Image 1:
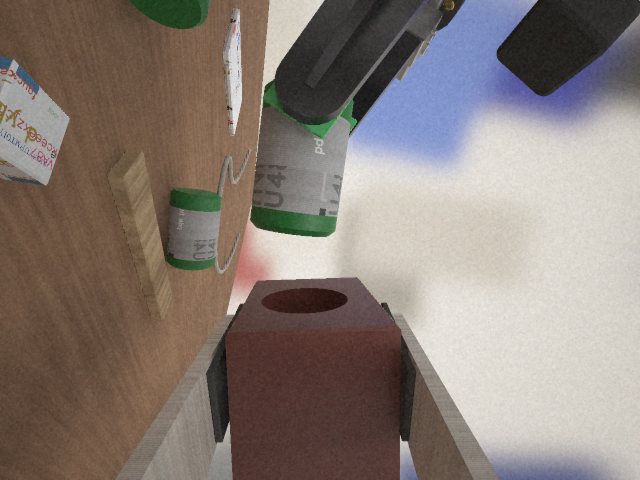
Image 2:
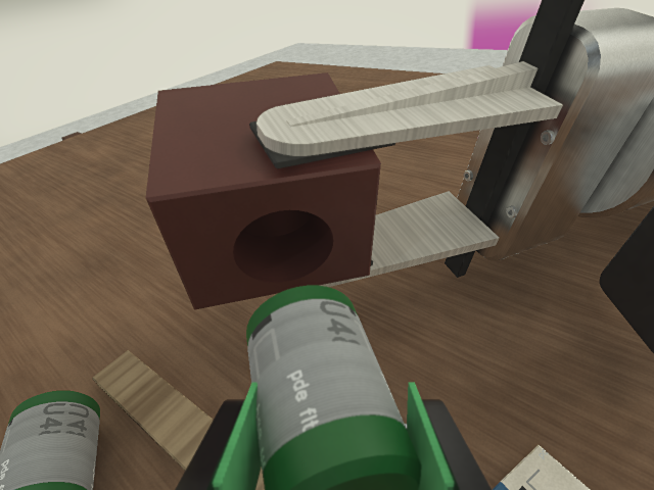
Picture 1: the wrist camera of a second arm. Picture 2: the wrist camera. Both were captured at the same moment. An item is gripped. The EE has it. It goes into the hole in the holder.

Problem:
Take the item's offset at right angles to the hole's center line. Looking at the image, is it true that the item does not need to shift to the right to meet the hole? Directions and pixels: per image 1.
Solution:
No

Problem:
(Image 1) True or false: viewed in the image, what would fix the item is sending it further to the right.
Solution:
True

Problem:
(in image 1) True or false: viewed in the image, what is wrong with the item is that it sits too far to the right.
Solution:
False

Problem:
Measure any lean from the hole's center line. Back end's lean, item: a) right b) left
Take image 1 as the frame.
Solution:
a

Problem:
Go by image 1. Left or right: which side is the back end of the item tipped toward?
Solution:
Right

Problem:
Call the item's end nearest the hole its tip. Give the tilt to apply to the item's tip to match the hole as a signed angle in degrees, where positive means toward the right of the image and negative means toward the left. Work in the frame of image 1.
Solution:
+9°
